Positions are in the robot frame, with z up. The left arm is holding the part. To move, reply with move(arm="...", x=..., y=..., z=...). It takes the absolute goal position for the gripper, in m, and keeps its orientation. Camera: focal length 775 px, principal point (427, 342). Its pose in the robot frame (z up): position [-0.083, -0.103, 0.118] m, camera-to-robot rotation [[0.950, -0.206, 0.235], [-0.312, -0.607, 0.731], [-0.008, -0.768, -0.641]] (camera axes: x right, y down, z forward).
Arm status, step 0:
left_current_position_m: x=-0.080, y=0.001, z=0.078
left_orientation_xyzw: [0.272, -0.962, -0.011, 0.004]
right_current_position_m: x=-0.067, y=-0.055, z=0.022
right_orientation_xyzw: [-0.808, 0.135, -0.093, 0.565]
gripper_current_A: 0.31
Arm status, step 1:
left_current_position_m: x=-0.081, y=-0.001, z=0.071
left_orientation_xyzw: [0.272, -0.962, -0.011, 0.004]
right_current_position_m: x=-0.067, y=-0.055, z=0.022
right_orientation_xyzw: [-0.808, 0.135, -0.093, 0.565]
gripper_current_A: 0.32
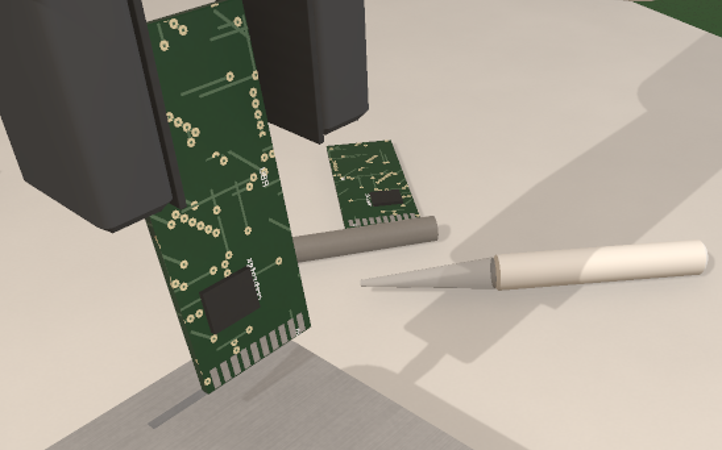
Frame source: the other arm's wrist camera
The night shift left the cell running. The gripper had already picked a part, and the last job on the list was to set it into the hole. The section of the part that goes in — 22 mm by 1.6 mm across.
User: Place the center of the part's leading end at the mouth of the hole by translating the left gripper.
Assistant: move(arm="left", x=-0.091, y=0.002, z=0.064)
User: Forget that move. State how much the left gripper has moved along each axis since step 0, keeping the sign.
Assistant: x=-0.001, y=-0.002, z=-0.007
